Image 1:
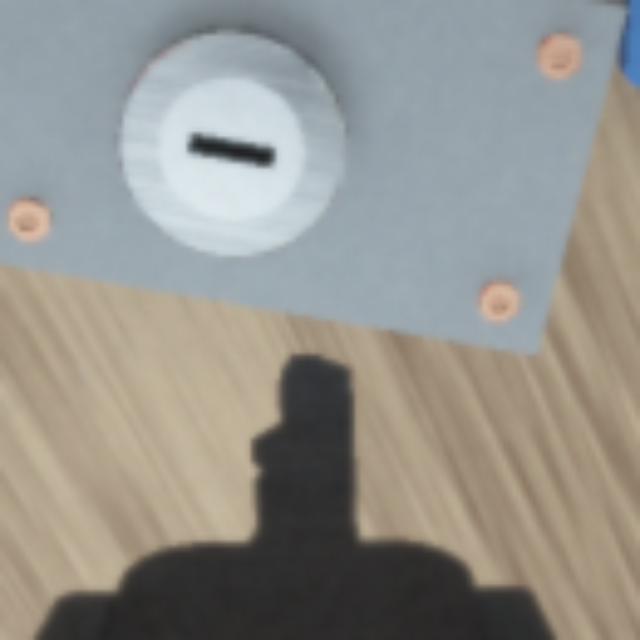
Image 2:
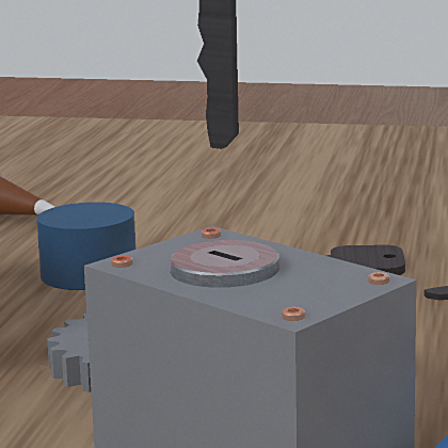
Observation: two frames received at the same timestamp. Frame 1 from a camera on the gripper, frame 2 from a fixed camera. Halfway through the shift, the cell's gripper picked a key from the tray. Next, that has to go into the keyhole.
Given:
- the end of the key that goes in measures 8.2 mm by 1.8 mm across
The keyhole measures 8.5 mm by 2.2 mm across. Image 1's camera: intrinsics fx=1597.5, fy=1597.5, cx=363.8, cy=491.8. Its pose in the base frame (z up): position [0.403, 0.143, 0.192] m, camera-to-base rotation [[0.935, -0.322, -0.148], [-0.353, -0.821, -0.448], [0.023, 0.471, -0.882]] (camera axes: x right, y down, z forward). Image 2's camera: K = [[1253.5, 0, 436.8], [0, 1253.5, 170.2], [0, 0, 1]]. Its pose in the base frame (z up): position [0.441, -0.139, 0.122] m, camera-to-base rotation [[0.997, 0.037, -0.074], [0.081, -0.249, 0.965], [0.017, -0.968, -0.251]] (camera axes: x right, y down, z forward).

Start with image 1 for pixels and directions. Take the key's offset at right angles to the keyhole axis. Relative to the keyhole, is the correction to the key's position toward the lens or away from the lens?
Toward the lens
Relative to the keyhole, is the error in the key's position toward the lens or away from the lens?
Away from the lens
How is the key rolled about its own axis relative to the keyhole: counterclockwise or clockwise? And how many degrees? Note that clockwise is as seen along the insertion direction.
counterclockwise, 11 deg
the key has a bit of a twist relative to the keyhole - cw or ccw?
ccw
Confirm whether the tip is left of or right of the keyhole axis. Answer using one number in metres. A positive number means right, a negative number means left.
+0.0084
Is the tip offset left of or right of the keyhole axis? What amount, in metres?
right, 0.0084 m
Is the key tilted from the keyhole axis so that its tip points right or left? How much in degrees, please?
0 deg
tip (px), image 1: (304,365)
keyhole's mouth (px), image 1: (231,150)
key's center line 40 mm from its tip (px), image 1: (297,610)
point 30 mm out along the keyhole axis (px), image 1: (213,254)
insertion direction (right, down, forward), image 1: [-0.02, -0.47, 0.88]
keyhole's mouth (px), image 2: (225,255)
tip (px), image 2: (218,147)
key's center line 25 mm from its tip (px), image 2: (215,18)
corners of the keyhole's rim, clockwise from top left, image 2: (206,253), (214,250), (243,258), (235,261)
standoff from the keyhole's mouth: 0.0265 m
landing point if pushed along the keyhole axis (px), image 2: (222,277)
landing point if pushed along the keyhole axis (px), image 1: (307,260)
